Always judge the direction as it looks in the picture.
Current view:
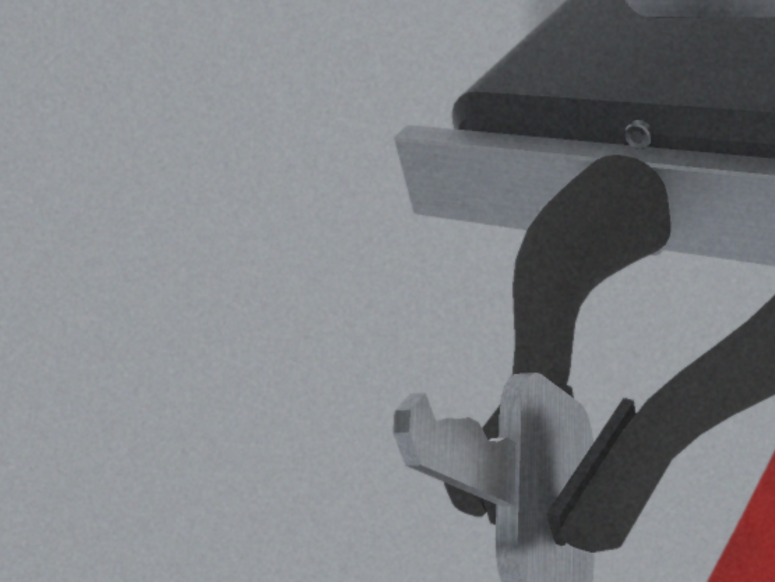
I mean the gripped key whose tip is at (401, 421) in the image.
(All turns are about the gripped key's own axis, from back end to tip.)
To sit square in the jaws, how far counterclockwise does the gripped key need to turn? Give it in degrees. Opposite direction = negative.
-16.8
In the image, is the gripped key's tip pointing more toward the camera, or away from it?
toward
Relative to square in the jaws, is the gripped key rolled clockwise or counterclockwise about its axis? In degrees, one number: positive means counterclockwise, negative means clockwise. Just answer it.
16.8
